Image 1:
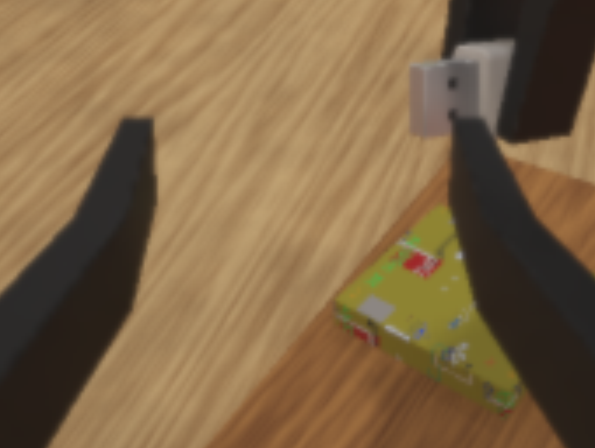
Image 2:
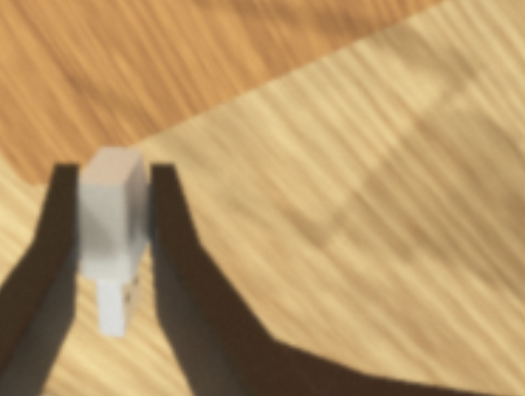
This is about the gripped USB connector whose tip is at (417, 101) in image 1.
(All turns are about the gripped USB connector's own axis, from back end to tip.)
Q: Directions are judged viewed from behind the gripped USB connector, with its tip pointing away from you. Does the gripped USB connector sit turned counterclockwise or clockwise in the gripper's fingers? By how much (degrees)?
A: Clockwise, 17.2°
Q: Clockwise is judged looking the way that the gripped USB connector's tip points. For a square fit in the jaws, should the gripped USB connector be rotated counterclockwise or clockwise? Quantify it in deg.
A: Counterclockwise, 17.2°
